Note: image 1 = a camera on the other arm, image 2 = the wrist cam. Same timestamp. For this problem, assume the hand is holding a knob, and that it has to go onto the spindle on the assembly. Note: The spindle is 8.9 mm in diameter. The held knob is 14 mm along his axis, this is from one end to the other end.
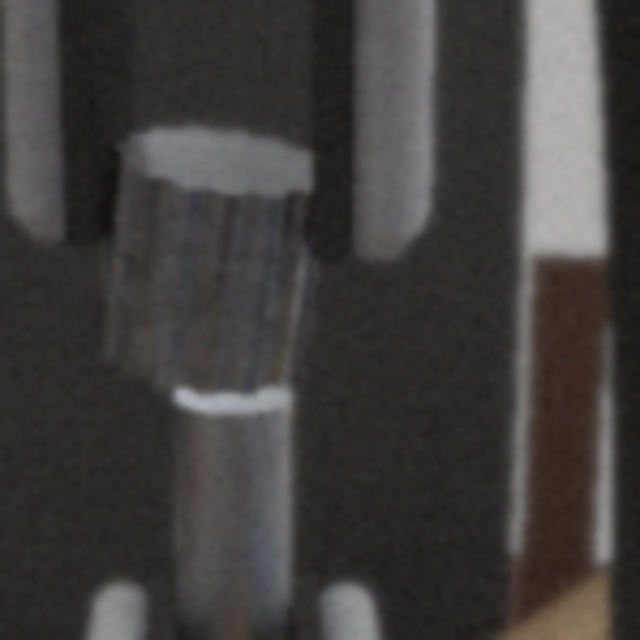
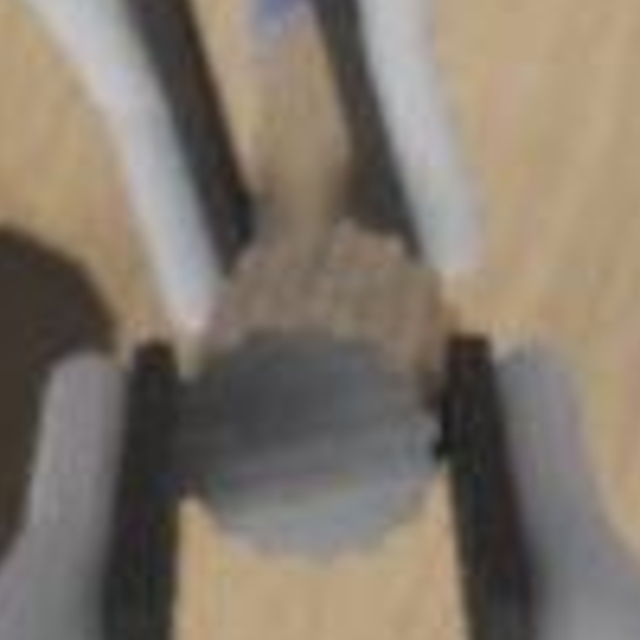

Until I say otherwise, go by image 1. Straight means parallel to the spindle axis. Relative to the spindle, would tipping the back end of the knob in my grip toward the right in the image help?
No
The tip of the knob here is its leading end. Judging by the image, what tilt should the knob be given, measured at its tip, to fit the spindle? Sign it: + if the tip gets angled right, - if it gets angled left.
7°
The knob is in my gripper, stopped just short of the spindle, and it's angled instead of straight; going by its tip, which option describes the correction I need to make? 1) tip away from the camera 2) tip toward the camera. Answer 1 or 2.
2
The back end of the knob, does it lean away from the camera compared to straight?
No
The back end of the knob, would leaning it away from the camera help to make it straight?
Yes
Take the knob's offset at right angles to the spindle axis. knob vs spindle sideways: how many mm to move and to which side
2.5 mm, right
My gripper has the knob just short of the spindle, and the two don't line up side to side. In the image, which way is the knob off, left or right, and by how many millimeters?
Left, 2.5 mm
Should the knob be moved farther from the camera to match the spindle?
Yes
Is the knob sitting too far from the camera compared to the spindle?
No
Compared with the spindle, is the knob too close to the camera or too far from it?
Too close
